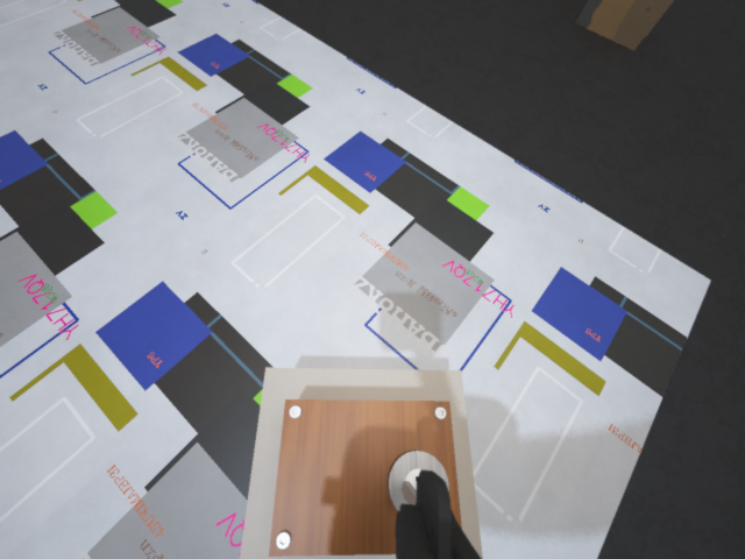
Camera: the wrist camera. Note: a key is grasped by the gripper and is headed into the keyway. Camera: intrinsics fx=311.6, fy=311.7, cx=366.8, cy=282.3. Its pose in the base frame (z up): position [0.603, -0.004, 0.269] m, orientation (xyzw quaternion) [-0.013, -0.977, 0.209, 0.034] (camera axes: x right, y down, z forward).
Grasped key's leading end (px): [404, 487]
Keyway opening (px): [419, 485]
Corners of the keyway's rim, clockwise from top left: [415, 476], [421, 476], [422, 494], [416, 494]
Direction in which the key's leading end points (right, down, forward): [-0.07, 0.35, 0.94]
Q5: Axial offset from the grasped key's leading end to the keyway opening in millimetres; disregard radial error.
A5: Hard to tell when looking along the axis: roughly 0 to 16 mm. A look from the side would help.
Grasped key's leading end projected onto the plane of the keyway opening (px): [401, 484]
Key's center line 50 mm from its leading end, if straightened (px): [437, 524]
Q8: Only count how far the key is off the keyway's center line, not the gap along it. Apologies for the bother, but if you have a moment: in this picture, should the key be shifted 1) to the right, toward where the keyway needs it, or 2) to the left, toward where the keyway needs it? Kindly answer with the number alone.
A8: 1
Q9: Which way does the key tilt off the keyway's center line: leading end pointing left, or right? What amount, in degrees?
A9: Left, 1°
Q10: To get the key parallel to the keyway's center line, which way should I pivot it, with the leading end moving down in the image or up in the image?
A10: Down
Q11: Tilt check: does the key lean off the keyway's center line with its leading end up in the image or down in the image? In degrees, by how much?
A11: Up, 4°
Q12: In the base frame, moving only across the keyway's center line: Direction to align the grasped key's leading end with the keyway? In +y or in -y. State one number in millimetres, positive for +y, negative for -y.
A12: 0.6
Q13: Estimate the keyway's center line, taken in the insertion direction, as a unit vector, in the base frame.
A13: [0.00, 0.00, -1.00]
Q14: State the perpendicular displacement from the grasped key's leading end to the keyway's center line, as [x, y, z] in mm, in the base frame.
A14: [-7.4, 0.6, 0.0]
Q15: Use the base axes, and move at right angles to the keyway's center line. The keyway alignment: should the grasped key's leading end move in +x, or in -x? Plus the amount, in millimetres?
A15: -x, 7.4 mm
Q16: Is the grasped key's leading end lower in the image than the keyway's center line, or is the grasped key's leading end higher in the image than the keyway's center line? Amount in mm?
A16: Higher, 0.3 mm
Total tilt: 4°
